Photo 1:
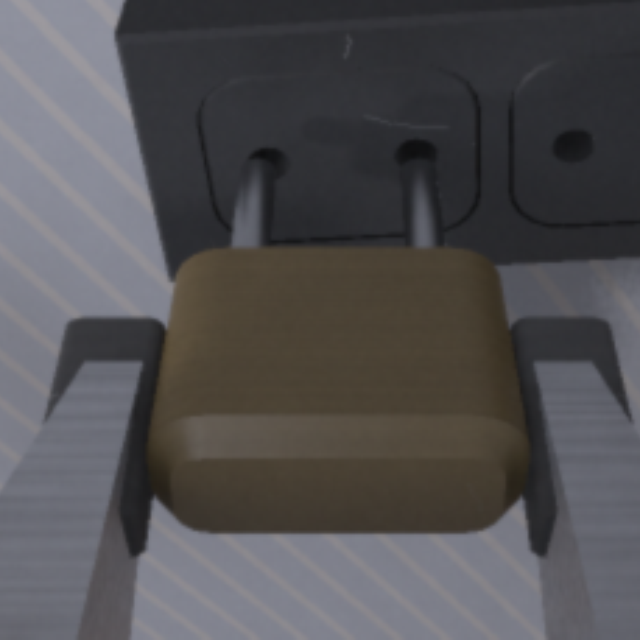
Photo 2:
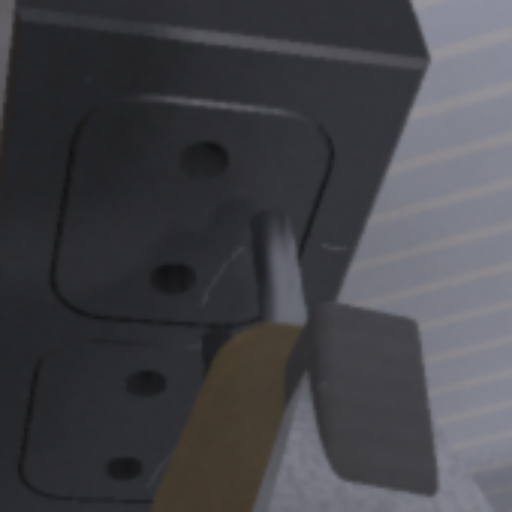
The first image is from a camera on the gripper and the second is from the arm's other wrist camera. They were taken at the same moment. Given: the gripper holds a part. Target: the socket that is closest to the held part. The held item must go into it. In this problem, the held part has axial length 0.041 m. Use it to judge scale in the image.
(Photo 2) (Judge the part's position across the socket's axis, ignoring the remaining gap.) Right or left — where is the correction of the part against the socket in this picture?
Left
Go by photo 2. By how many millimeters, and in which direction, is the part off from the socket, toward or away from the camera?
1.4 mm away from the camera
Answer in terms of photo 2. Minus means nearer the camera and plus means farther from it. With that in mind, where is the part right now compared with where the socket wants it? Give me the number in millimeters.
+1.4 mm
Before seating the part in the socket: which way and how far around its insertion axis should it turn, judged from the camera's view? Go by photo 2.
counterclockwise 4°
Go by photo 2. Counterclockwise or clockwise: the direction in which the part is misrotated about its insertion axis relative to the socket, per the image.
clockwise
